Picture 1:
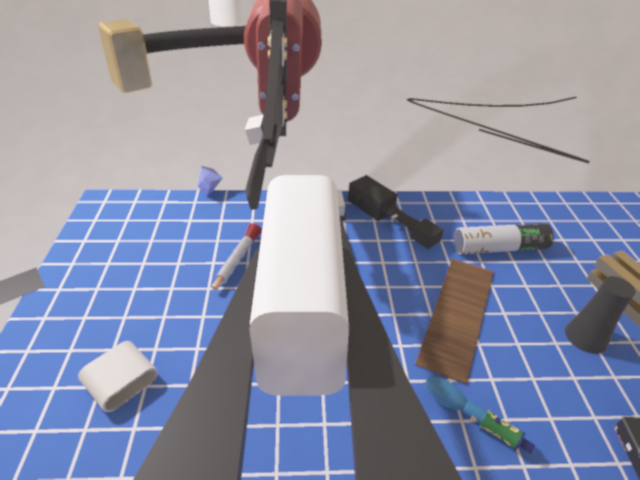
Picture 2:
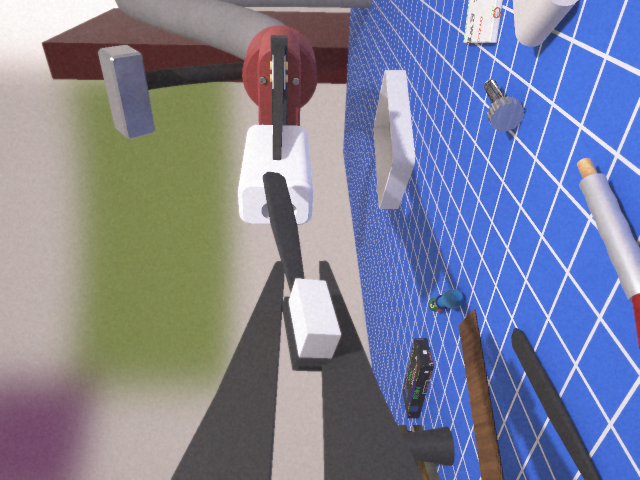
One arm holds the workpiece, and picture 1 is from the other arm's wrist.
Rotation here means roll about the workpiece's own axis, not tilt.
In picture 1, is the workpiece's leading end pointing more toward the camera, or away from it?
Toward
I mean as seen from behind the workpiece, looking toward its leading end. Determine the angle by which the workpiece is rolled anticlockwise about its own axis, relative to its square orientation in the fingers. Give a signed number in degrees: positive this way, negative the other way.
-15
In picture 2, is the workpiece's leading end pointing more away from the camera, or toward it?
Away
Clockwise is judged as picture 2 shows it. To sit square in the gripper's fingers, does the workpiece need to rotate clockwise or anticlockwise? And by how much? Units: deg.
15 deg anticlockwise
